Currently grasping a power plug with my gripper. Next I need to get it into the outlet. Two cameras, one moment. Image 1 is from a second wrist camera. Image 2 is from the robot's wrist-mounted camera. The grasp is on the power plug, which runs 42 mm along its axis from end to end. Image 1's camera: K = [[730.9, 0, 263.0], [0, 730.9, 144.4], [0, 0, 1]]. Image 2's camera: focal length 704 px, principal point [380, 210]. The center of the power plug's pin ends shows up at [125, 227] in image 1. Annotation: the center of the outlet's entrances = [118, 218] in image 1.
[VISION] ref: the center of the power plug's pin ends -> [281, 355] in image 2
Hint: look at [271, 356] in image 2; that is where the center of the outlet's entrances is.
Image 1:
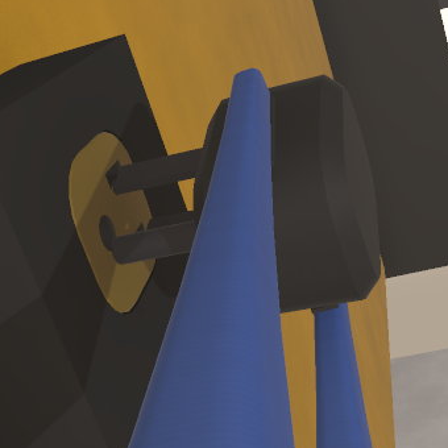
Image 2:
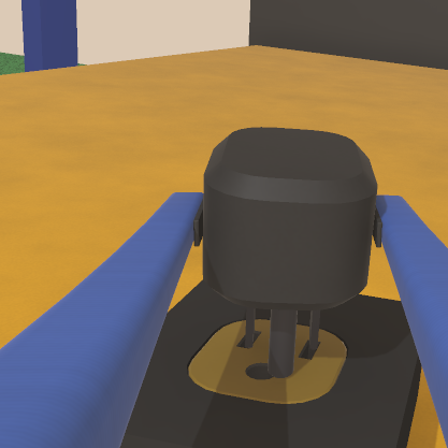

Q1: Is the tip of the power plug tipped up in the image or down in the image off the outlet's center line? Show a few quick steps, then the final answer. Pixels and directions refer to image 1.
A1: Tip at [125, 227]
30 mm back along its center line: [292, 192]
If it were straight, that would be at [292, 187]
The difference has a component of 5.1 px down in the image
At about 6.14 px/mm, that's 5.1 / 6.14 = 0.8 mm
Its back end leans asin(0.8 / 30) = 2° that way, so its tip points up in the image
Final answer: Up
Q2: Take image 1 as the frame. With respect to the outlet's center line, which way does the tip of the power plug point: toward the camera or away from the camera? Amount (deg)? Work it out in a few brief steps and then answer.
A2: If it were straight, the power plug would be seen about 67° from end-on
It's seen about 64° from end-on
Its back end leans 67 - 64 = 3° toward the camera, so its tip points away from the camera
Final answer: Away, 3 degrees
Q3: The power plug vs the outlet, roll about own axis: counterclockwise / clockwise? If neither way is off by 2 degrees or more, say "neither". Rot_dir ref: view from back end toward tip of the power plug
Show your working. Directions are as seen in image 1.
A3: Across its tip, its midline runs from [107, 196] to [141, 256]
Matched to the outlet, that would run from [111, 190] to [138, 263]
So it's rolled about 16° counterclockwise
Final answer: Counterclockwise
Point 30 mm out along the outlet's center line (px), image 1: [285, 177]
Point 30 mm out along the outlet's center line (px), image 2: [280, 211]
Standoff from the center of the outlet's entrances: 0.6 mm
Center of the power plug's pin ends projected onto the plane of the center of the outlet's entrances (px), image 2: [280, 357]
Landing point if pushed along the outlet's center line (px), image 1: [122, 227]
